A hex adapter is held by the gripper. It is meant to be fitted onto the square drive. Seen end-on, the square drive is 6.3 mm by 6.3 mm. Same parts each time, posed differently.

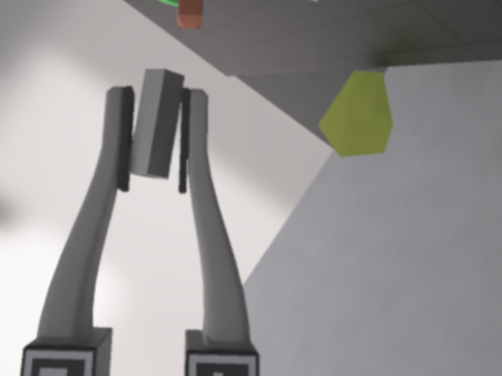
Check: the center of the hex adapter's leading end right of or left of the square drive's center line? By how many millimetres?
6.2 mm left

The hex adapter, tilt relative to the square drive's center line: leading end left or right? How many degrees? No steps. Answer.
7.0 deg right

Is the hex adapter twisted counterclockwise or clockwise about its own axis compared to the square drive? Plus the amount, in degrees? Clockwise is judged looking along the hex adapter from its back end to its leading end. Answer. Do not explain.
31.0 deg clockwise

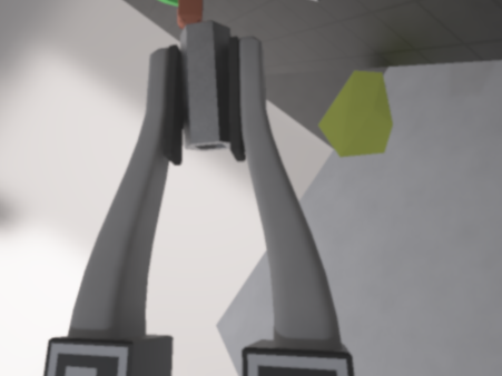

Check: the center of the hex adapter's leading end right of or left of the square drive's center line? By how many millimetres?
3.8 mm right

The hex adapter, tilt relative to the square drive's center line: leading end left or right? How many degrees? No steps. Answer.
4.1 deg left

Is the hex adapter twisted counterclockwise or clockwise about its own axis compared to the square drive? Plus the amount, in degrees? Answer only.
16.9 deg counterclockwise

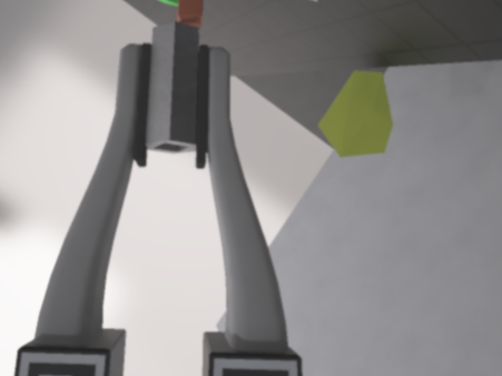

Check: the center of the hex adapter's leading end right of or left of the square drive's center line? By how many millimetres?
3.3 mm left

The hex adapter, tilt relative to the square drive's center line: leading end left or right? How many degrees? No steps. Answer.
0.3 deg right

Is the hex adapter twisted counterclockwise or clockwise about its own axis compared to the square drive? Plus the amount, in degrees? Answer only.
27.5 deg clockwise

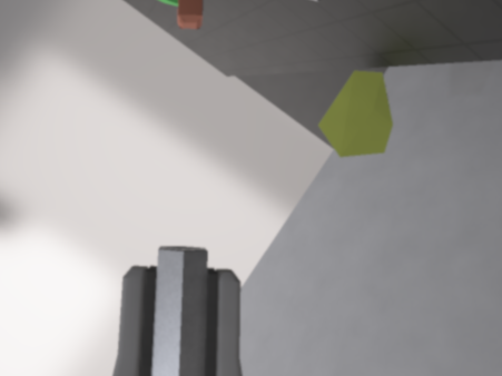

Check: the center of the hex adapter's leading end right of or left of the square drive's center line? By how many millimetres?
0.0 mm

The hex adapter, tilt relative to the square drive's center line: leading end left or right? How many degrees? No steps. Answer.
0.4 deg right

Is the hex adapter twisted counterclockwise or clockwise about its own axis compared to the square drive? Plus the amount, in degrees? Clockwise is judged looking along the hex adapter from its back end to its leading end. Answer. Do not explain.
28.7 deg counterclockwise

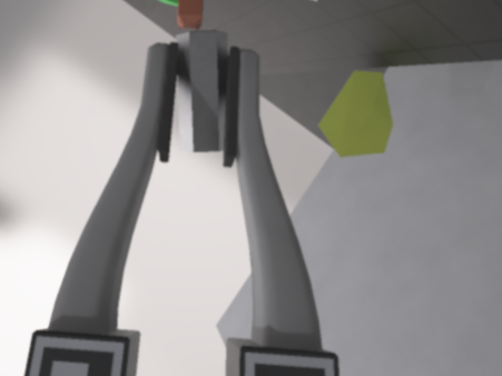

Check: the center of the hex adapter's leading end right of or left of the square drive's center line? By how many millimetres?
3.1 mm right

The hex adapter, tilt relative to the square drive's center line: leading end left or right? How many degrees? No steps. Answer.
3.5 deg left

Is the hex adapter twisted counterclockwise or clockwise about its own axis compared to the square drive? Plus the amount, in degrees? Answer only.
0.0 deg

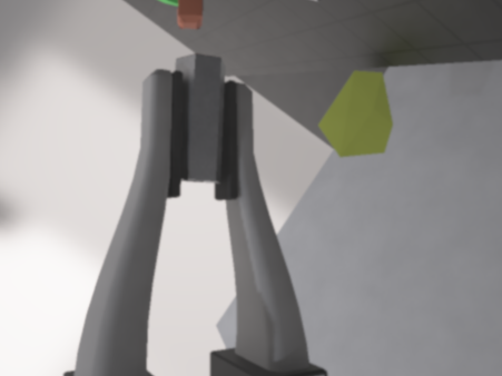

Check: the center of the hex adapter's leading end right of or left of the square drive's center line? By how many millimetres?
3.1 mm right

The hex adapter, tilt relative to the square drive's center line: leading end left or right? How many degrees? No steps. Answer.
1.6 deg right

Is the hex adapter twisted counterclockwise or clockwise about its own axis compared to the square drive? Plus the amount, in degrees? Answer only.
15.9 deg clockwise

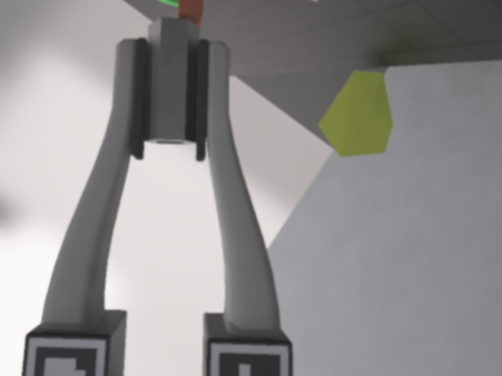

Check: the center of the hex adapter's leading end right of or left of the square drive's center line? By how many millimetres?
4.0 mm left

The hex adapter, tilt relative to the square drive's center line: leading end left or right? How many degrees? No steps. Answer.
0.1 deg left

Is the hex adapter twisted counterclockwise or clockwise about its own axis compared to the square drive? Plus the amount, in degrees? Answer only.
2.9 deg clockwise

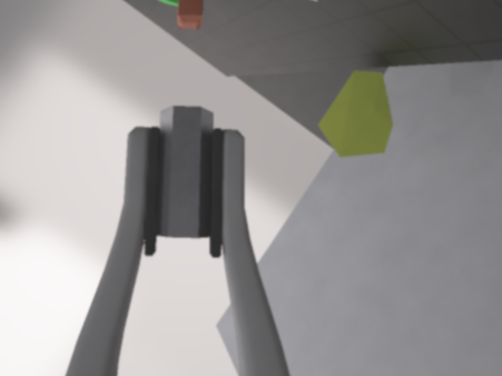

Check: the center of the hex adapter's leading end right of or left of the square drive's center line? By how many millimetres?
0.0 mm

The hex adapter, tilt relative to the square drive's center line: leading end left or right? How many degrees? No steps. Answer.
0.0 deg

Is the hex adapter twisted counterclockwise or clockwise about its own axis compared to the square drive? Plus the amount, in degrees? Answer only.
0.0 deg
